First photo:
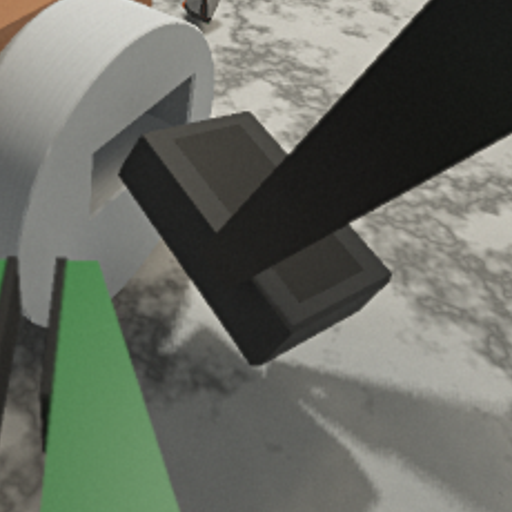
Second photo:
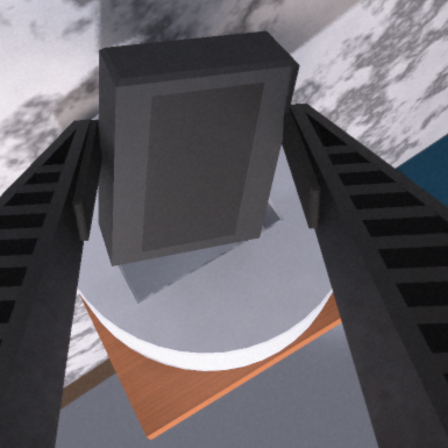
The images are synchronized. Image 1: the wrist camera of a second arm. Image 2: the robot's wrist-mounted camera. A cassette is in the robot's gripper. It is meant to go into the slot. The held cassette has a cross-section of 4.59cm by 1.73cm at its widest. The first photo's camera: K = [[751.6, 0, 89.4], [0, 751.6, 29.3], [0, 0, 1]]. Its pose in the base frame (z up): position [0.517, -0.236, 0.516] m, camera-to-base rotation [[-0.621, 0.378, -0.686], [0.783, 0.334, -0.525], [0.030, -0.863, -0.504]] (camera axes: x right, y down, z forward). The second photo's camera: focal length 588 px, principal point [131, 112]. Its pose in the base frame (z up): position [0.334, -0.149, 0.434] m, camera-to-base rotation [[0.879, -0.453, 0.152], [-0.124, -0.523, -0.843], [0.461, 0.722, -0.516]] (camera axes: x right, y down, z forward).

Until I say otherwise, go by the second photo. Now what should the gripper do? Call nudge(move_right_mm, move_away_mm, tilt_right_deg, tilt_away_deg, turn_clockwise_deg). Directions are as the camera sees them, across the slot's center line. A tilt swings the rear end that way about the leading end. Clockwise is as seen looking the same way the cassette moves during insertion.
nudge(4.7, 4.8, -10, -22, -11)
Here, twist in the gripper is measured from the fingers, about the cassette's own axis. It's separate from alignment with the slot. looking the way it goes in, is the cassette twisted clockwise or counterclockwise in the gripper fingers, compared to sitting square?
counterclockwise
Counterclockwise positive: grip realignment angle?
-18°
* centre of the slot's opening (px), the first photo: [145, 142]
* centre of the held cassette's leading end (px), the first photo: [184, 138]
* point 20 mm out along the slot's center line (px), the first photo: [202, 170]
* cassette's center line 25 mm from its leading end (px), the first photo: [235, 204]
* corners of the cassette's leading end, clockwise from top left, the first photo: [141, 133], [242, 111], [220, 142], [120, 168]
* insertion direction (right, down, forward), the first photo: [-0.78, -0.33, 0.52]
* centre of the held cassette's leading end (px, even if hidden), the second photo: [178, 233]
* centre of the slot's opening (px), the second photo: [192, 227]
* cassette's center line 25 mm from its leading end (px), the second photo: [185, 171]
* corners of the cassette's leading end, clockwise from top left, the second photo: [103, 228], [233, 205], [253, 238], [115, 265]
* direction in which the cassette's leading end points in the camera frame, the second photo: [-0.03, 0.81, 0.58]
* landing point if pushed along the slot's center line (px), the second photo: [179, 243]
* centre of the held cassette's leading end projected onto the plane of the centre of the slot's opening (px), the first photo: [158, 125]
